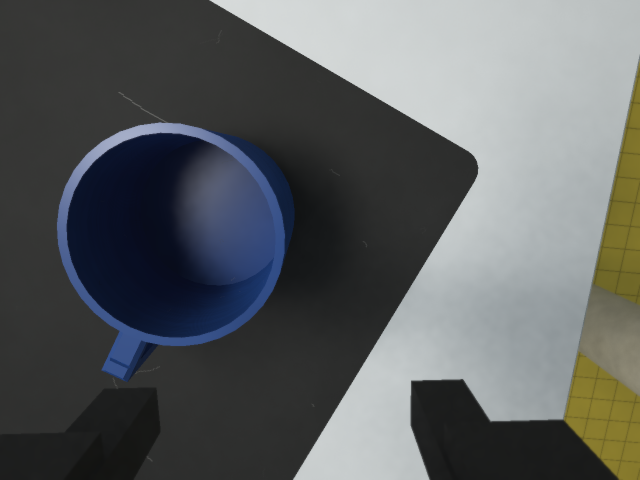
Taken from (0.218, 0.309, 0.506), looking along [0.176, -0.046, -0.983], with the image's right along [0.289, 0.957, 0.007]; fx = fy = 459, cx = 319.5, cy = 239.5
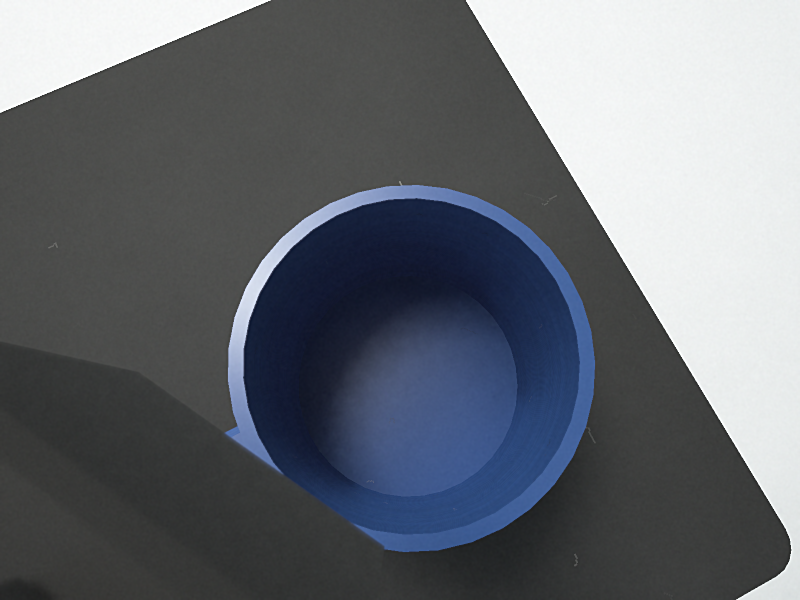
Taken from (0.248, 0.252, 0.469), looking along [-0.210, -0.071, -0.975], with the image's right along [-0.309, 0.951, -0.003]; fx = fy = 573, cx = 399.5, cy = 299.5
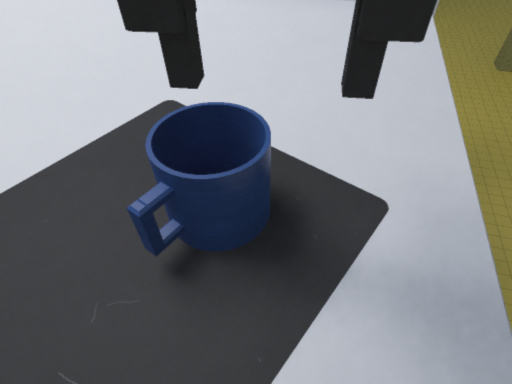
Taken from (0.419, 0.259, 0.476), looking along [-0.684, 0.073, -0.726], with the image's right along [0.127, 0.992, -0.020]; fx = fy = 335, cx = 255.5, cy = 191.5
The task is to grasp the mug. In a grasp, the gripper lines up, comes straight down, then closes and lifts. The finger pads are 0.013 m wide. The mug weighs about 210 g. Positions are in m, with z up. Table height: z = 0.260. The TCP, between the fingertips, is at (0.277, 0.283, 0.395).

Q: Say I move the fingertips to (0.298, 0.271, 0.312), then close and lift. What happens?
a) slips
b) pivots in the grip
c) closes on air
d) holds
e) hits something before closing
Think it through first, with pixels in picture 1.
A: Open fingertips: (214, 356) and (361, 353)
Their height above the table: 0.052 m
Way in: clear.
Between the pads: nothing. They close 0.010 m to the side of it.
Answer: c

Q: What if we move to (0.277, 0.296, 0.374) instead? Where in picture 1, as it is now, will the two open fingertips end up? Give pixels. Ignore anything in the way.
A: (224, 358) and (438, 352)

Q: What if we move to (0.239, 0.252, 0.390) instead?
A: (4, 301) and (255, 295)

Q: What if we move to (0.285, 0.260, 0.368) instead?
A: (132, 402) and (333, 396)

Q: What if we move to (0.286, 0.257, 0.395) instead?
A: (82, 463) and (327, 456)

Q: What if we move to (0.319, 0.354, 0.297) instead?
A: (397, 334) and (533, 331)

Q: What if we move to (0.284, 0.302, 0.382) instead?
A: (244, 386) and (470, 380)

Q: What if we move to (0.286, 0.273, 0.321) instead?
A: (204, 337) and (359, 333)

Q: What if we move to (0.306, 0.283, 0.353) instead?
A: (226, 416) and (407, 411)
